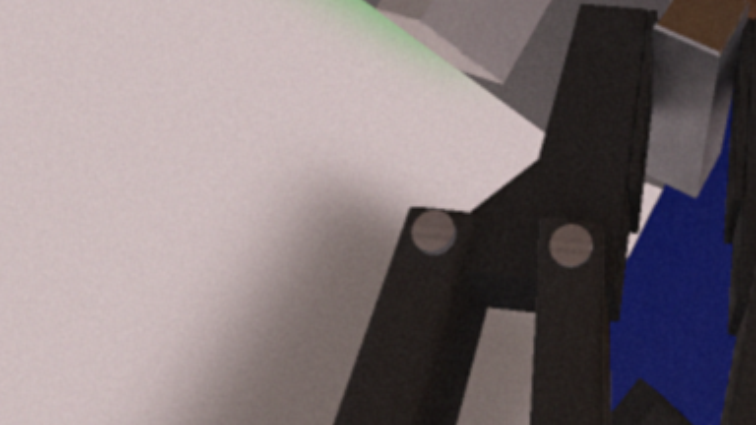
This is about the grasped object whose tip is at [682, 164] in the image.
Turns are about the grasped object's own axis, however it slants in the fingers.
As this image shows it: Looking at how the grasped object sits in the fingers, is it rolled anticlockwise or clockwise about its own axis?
clockwise
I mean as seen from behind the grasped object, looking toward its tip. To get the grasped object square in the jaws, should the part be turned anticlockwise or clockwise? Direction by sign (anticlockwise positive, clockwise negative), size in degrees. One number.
22
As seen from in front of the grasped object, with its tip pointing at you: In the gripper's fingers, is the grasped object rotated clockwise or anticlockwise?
anticlockwise
